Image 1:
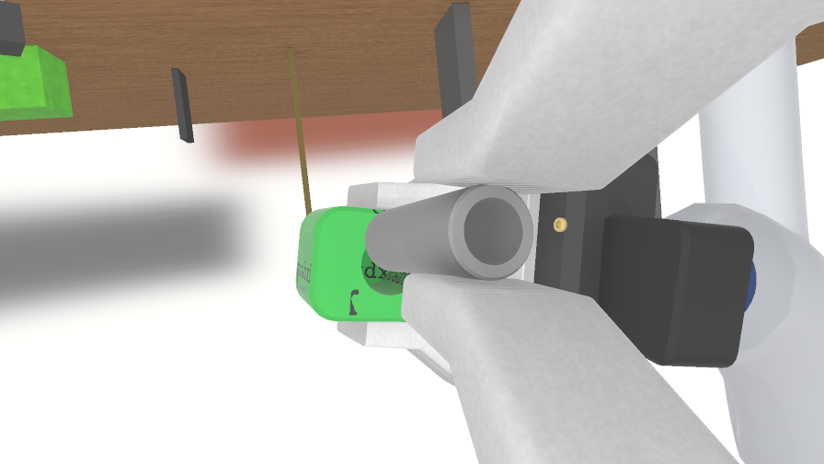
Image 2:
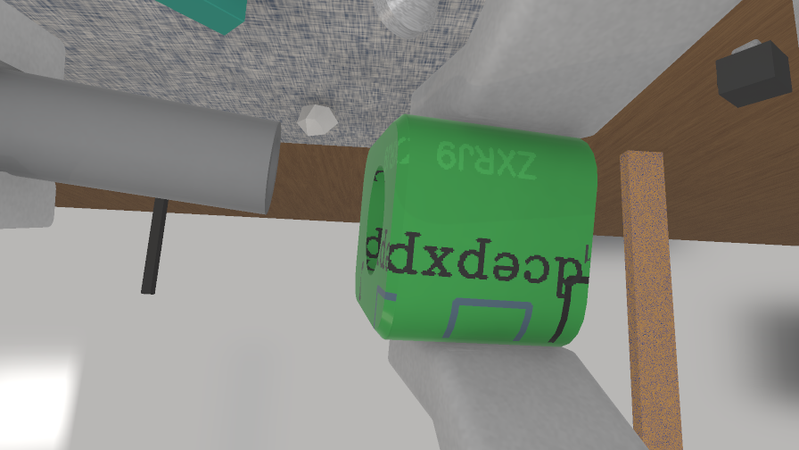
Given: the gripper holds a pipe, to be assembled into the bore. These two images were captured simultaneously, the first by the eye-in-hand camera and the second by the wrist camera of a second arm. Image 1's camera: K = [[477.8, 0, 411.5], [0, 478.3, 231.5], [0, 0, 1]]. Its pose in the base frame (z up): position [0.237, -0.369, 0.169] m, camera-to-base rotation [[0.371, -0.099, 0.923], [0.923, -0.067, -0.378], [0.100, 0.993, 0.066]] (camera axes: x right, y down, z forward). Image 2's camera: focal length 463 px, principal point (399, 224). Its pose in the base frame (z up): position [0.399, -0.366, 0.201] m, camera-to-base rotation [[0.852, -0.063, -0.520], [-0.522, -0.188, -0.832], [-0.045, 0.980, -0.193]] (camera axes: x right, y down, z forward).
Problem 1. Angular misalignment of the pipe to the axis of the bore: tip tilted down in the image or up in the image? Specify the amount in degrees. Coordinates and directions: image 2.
4° down
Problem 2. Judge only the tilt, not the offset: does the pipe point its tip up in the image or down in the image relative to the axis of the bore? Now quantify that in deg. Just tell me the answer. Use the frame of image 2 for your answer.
4° down
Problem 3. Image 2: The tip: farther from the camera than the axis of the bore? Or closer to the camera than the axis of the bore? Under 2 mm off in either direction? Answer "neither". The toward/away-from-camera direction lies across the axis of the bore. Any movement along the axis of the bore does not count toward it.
Farther
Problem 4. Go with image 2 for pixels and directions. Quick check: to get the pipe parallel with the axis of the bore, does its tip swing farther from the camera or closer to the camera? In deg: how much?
0°
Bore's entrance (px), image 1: (391, 264)
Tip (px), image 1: (394, 240)
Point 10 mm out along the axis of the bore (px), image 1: (404, 267)
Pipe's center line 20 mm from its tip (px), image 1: (427, 237)
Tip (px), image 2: (273, 168)
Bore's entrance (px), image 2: (374, 220)
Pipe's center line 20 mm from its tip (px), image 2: (141, 145)
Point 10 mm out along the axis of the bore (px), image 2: (310, 214)
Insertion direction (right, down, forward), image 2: [0.98, 0.09, 0.19]
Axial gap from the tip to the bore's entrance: 16.6 mm
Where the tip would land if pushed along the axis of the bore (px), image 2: (373, 179)
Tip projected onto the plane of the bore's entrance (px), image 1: (374, 238)
